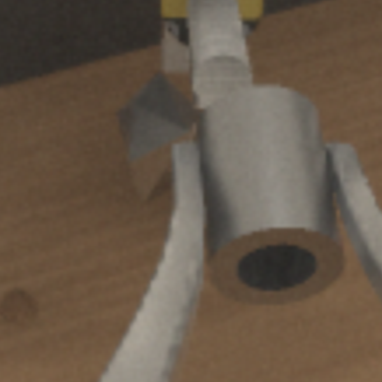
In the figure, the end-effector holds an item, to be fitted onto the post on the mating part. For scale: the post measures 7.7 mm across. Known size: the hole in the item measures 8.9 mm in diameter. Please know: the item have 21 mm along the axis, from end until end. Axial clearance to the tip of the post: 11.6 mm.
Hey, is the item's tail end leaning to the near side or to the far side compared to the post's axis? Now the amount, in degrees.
Far side, 20°
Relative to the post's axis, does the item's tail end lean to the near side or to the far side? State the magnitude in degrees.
Far side, 20°
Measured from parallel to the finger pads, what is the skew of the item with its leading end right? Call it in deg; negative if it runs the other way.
-3
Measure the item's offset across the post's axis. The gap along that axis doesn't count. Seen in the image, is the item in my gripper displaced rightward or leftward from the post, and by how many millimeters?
Rightward, 3.4 mm
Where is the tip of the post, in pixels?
(222, 81)
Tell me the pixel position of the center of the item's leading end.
(257, 125)
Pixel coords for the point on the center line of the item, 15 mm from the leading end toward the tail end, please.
(270, 225)
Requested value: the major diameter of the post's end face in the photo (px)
59 px
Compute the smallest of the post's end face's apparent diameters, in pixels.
52 px
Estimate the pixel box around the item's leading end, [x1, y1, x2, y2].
[195, 83, 318, 164]
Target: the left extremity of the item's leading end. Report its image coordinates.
(196, 134)
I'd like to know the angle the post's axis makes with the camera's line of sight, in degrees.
27°
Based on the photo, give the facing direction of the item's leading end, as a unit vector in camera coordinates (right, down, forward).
[-0.06, -0.73, 0.68]
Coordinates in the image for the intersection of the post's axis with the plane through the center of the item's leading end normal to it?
(228, 124)
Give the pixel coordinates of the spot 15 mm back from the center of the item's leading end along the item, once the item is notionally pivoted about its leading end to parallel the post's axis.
(269, 191)
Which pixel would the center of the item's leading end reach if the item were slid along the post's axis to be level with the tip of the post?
(249, 82)
